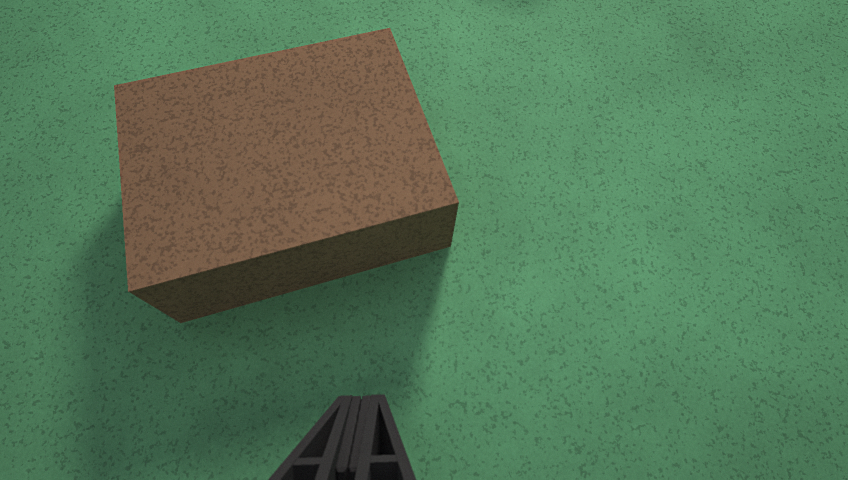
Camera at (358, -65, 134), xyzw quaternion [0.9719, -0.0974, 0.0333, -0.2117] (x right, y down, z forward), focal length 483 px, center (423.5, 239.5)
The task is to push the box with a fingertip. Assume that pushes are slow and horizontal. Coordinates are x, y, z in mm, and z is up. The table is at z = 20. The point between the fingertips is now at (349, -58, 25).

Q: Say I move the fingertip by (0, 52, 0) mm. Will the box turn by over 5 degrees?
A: Yes.
